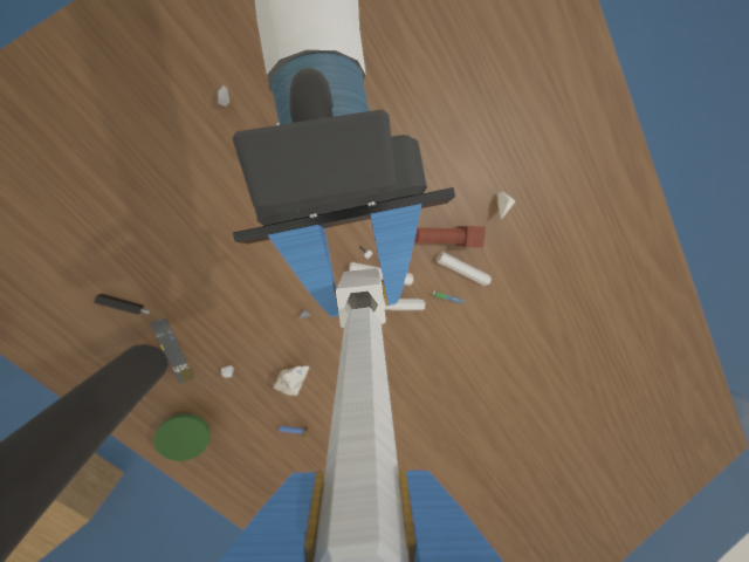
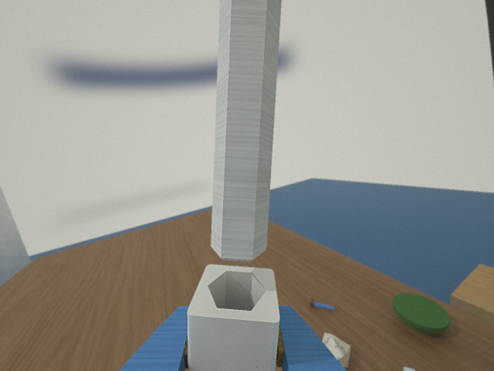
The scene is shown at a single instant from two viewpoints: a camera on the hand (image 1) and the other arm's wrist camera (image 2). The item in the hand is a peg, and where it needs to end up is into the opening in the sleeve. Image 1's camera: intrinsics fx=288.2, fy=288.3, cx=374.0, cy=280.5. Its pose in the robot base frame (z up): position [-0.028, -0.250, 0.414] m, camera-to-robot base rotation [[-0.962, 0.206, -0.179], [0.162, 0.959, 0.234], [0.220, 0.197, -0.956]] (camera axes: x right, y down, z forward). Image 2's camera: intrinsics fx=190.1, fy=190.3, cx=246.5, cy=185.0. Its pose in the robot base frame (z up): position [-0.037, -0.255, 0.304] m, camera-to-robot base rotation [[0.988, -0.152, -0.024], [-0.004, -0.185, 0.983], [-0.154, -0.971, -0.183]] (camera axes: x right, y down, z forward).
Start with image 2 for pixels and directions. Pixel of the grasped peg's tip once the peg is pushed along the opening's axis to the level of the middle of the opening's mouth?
x=237, y=277
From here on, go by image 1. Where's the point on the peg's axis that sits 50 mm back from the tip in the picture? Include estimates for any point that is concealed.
x=361, y=385
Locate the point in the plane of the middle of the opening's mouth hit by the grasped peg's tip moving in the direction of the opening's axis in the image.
x=362, y=315
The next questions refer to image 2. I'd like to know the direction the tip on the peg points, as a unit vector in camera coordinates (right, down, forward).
[-0.05, 1.00, 0.08]
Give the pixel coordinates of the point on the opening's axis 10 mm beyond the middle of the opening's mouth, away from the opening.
x=238, y=260
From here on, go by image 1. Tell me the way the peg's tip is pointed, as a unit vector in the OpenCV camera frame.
[-0.03, -0.33, 0.94]
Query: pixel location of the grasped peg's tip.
x=362, y=321
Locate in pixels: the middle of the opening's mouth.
x=361, y=306
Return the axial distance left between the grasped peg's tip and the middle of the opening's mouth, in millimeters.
10.2 mm
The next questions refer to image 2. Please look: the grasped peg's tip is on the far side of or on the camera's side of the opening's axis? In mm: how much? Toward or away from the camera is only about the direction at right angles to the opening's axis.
Far side, 5.2 mm
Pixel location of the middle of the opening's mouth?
x=237, y=288
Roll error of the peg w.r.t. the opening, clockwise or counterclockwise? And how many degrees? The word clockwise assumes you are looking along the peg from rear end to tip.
Counterclockwise, 1 degree
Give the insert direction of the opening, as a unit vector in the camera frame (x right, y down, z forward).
[-0.05, 0.98, 0.19]
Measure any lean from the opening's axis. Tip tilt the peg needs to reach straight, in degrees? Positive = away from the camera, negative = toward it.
+7°
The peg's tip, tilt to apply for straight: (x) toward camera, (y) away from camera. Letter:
y
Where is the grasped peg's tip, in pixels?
x=238, y=251
